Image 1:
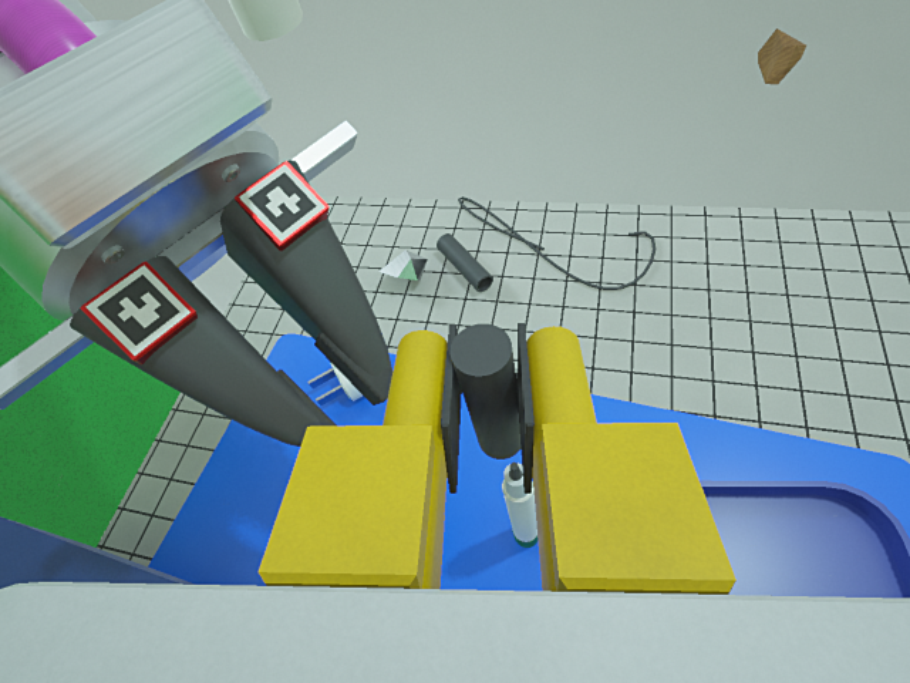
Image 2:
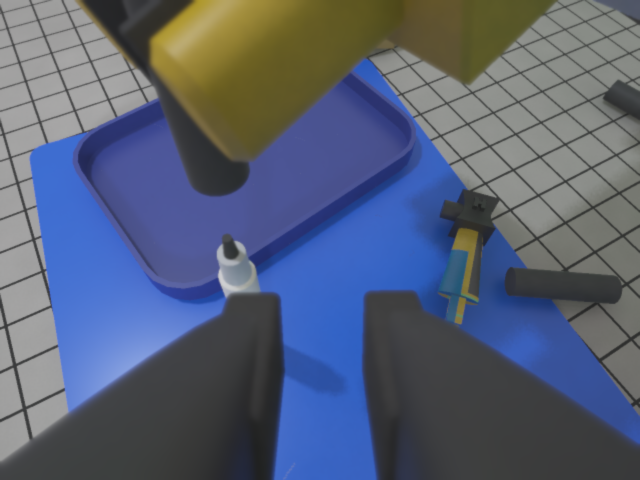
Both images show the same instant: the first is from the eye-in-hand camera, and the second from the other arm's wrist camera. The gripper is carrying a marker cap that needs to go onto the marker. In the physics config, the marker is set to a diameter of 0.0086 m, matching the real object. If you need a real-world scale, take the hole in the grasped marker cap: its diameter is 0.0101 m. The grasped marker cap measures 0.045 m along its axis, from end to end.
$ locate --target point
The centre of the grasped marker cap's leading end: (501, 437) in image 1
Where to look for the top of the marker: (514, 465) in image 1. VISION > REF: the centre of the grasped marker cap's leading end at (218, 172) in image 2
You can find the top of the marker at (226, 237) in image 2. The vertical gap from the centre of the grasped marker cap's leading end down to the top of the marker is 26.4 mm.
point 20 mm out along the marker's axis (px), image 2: (212, 189)
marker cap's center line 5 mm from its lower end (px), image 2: (214, 156)
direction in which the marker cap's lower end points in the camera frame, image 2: [-0.02, 0.51, 0.86]
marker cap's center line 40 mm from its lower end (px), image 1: (483, 362)
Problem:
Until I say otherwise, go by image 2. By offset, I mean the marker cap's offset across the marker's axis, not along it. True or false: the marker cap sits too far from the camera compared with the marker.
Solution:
False
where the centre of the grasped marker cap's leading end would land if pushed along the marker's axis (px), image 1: (508, 471)
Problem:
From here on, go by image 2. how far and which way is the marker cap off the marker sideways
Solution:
2.2 mm right
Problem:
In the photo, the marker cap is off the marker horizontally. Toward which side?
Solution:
The right side
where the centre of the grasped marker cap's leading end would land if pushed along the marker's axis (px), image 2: (236, 239)
